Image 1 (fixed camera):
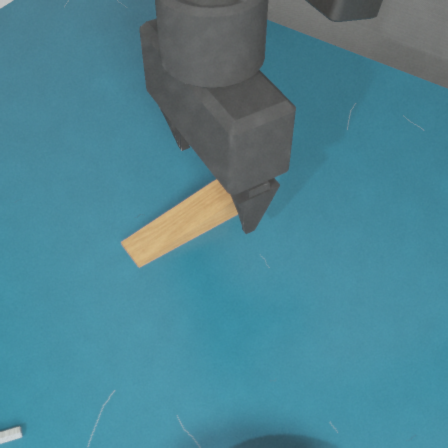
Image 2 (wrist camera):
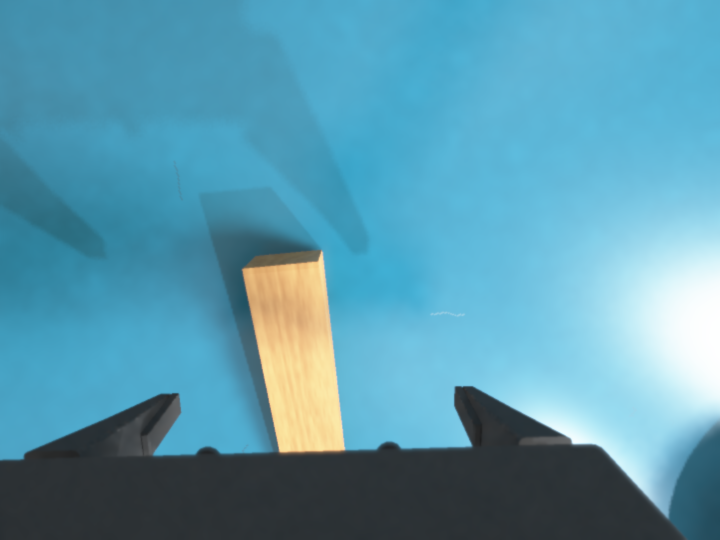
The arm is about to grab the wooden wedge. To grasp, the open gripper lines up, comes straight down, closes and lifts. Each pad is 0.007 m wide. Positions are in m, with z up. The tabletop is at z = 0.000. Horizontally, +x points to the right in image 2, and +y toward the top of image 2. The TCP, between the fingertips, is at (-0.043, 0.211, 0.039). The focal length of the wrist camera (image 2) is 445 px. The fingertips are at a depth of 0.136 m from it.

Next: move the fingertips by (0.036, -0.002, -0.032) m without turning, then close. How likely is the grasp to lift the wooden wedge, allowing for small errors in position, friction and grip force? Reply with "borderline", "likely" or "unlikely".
unlikely

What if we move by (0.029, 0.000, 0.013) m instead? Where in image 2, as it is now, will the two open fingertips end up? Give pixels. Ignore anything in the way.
(268, 425) and (566, 417)

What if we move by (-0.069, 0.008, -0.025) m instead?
(5, 347) and (244, 342)

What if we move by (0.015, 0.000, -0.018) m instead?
(242, 375) and (483, 369)
